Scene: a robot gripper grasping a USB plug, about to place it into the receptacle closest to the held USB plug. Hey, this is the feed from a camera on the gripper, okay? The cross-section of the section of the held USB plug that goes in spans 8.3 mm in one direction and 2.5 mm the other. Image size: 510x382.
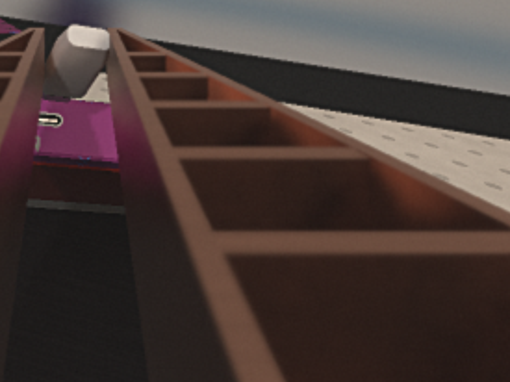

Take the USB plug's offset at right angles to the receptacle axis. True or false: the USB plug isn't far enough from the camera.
False

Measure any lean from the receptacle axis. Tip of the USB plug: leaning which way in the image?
Left

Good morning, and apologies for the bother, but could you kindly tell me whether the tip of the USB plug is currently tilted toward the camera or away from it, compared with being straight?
Toward

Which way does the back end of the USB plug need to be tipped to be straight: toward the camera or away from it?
The back end needs to be tipped toward the camera.

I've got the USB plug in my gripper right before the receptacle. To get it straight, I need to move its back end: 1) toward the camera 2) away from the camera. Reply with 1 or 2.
1
